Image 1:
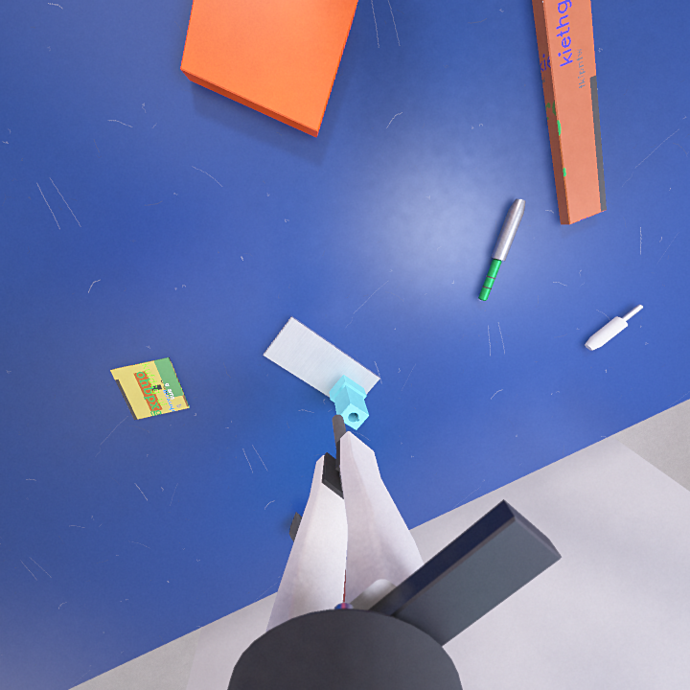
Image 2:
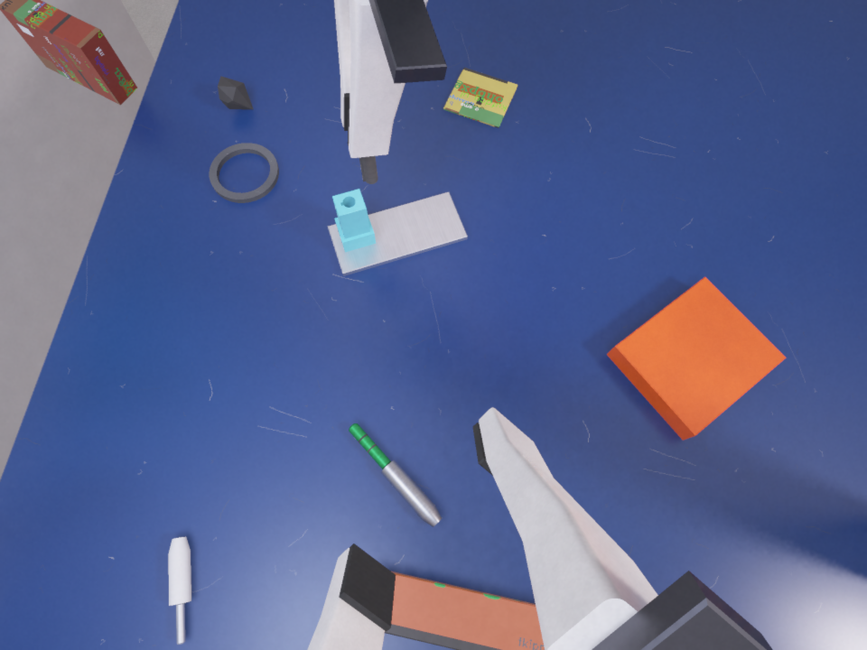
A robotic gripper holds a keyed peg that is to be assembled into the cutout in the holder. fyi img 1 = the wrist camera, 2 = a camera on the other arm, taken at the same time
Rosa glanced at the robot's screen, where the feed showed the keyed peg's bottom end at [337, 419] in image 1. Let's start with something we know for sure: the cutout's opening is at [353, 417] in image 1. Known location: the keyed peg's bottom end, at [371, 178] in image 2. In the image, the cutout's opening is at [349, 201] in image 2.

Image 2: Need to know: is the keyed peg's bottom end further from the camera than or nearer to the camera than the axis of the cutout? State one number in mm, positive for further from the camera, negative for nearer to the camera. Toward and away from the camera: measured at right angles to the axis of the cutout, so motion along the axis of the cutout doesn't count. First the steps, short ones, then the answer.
Image 2: leading end at [371, 178], cutout at [349, 201]
Image 1: leading end at [337, 419], cutout at [353, 417]
Let g be the gap along the axis, d the offset away from image 2's camera, and s the offset to the right in image 2
s ≈ 14.5 mm
In image 2 it looks 9.9 mm out along the axis: 0.55 g + 0.83 d - 0.03 s = 9.9
In image 1 it looks -9.6 mm across the axis (right is positive): -0.85 d - 0.52 s = -9.6
Solving: g = 15.1 mm, d = 2.4 mm
Answer: +2.4
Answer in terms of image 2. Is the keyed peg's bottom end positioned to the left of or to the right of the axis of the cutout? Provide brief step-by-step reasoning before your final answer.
Leading end at [371, 178], cutout at [349, 201]
Gap along the axis ≈ 15.2 mm
Pushed straight in, it lands at [373, 194]
Its miss has a component of 25.5 px to the right
Scale that way ≈ 1.76 px/mm
Offset = 25.5 / 1.76 = 14.5 mm
Answer: Right
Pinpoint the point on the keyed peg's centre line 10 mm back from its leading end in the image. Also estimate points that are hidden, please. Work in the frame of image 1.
[339, 428]
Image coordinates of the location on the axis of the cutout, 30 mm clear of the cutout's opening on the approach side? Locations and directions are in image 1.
[360, 445]
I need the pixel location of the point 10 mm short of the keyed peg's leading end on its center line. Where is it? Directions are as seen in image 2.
[369, 167]
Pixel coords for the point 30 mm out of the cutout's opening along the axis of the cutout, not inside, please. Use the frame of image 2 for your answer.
[342, 169]
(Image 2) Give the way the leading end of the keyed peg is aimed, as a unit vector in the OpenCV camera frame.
[-0.02, 0.35, 0.93]
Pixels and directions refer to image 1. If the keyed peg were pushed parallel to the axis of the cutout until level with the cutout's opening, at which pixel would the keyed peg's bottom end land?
[335, 406]
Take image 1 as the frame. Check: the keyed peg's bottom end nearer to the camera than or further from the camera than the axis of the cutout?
Nearer
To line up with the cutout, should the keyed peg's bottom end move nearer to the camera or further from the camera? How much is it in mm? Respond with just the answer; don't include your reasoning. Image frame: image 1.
10.8 mm further
